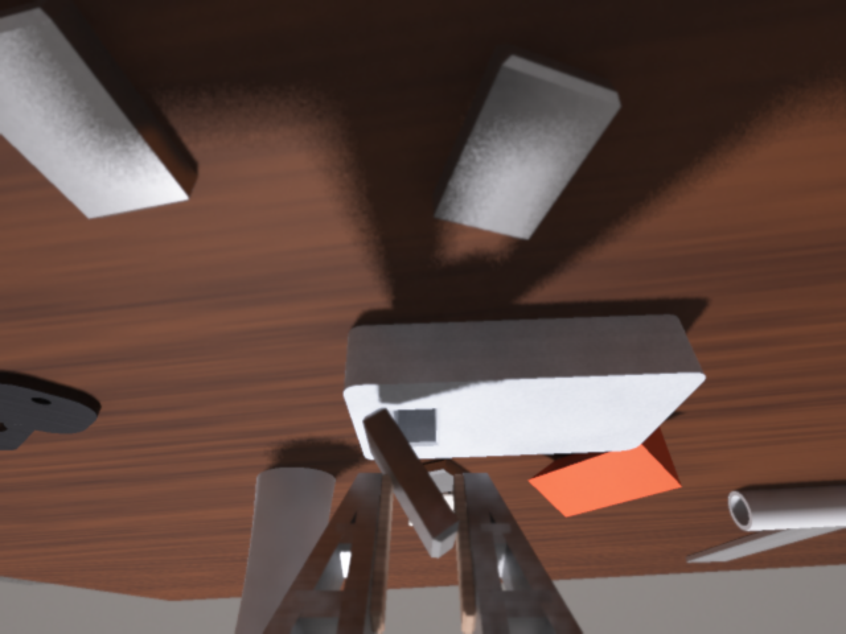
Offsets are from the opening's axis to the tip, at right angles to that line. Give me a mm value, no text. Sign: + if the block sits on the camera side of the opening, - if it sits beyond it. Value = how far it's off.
17.4
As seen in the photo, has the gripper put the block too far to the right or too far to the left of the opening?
It has put it too far to the left.
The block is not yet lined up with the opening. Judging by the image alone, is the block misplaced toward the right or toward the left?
Toward the left
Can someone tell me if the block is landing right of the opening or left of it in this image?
It's landing left of it.
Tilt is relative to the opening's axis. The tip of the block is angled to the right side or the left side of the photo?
It is angled to the left side.
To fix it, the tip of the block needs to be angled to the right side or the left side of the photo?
It needs to be angled to the right side.
